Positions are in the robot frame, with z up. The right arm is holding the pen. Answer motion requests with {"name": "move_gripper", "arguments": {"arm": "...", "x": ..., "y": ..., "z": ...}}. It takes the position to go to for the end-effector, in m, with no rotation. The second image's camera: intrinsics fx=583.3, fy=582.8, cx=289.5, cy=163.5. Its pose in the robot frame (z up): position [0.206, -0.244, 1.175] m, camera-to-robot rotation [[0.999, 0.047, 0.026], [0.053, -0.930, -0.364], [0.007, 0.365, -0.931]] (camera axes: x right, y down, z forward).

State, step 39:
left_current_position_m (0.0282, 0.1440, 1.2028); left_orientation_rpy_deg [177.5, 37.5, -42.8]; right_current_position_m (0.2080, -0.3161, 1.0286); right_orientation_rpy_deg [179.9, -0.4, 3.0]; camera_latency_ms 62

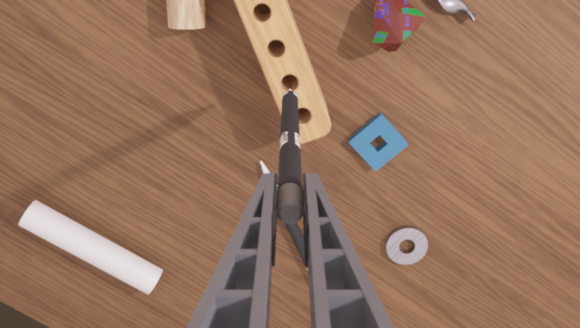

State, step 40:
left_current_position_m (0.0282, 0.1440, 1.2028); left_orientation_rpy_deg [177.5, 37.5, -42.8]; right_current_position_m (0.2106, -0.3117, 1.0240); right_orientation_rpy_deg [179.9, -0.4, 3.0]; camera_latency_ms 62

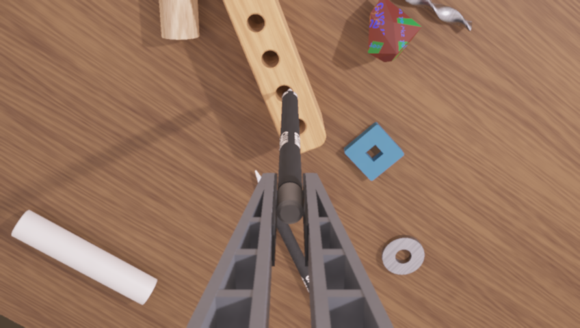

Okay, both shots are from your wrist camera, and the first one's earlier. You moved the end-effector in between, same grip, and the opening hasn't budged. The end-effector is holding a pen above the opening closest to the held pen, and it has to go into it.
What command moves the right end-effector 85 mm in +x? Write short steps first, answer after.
Now at (0.2106, -0.3117, 1.0240)
Move by (0.0850, 0.0000, 0.0000)
x: 0.2106 + 0.0850 = 0.2956
y: -0.3117 + 0.0000 = -0.3117
z: 1.0240 + 0.0000 = 1.0240
=> {"name": "move_gripper", "arguments": {"arm": "right", "x": 0.2956, "y": -0.3117, "z": 1.0240}}
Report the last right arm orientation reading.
[179.9, -0.4, 3.0]
